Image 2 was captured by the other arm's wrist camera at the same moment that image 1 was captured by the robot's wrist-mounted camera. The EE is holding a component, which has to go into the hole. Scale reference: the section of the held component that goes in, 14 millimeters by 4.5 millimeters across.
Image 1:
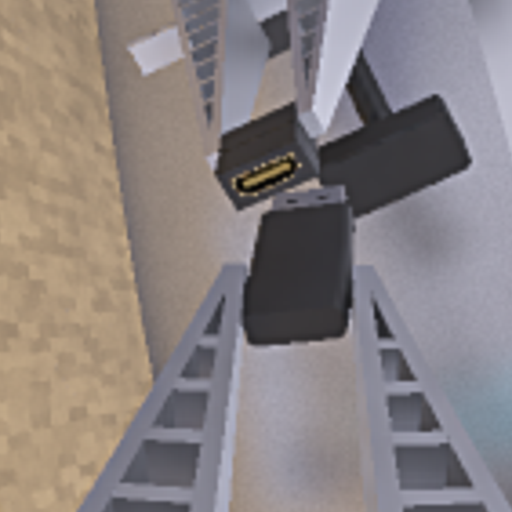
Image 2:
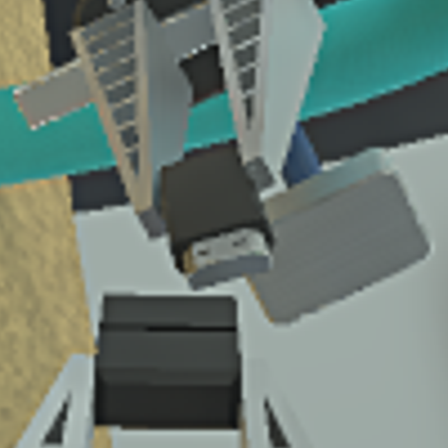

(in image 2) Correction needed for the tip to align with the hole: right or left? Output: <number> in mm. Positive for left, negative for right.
10
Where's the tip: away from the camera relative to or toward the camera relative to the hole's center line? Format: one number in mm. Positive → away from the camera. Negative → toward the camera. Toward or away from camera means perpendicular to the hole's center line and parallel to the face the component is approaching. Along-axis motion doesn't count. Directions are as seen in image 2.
-1
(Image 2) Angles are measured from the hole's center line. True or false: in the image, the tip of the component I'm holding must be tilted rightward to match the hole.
False
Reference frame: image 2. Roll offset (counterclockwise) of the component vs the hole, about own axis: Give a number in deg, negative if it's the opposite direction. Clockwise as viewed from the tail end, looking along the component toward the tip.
-17
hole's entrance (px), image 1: (266, 176)
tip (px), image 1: (310, 198)
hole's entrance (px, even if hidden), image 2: (168, 323)
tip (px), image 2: (229, 269)
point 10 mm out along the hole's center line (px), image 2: (169, 293)
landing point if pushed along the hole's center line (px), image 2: (232, 315)
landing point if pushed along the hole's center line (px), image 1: (309, 164)
